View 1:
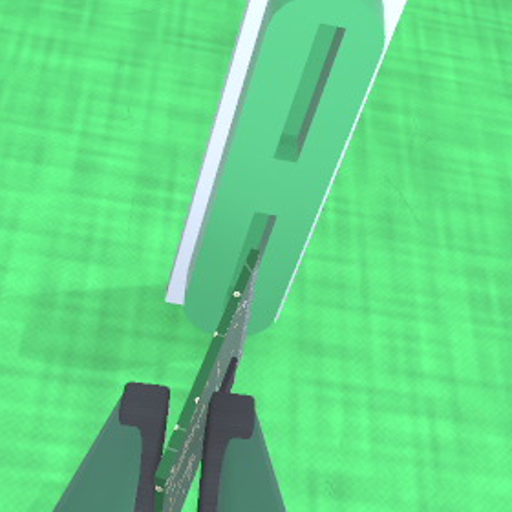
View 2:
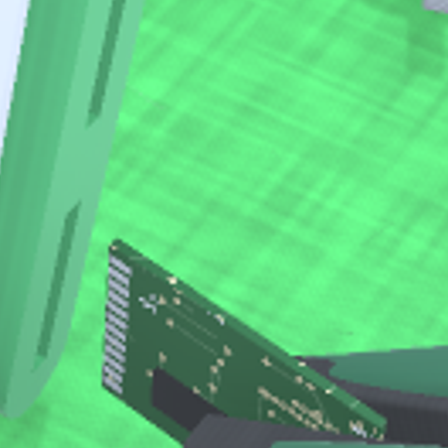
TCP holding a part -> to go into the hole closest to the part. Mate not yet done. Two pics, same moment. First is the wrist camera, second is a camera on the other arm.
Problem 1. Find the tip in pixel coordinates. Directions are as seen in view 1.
(246, 303)
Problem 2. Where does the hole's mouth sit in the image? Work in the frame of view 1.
(247, 265)
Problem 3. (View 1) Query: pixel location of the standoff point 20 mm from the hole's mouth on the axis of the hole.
(240, 363)
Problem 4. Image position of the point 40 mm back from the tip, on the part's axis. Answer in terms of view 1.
(165, 503)
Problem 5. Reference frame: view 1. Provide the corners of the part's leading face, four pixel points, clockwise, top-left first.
(251, 247), (260, 250), (242, 355), (233, 352)
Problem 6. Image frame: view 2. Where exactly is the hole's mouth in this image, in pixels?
(56, 288)
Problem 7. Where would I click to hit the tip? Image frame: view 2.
(108, 313)
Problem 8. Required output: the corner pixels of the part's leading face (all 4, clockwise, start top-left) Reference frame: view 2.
(108, 243), (117, 237), (108, 380), (100, 386)
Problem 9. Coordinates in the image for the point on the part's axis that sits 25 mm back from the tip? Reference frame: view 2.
(249, 412)
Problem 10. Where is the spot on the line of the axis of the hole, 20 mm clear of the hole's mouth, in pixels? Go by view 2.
(185, 355)
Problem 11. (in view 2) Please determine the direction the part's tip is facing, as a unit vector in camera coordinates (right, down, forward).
[-0.65, -0.56, 0.52]
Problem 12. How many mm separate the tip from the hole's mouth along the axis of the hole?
8.0 mm
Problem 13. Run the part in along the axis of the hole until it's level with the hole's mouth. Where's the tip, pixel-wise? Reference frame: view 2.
(57, 287)
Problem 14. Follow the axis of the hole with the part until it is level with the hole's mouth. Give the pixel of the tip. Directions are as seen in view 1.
(249, 266)
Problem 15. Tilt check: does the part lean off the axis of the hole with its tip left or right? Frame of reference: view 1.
right
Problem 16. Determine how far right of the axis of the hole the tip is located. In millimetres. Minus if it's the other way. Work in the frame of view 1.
0.3
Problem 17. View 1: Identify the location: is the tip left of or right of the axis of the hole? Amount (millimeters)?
right, 0.3 mm
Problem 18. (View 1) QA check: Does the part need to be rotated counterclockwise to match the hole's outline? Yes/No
No
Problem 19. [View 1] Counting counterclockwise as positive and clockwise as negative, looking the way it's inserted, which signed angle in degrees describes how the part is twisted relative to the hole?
6.6°
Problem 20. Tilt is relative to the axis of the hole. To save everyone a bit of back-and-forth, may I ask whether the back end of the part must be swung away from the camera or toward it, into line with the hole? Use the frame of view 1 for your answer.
Away
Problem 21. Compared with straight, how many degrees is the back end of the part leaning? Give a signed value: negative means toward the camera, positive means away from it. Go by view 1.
-6.6°
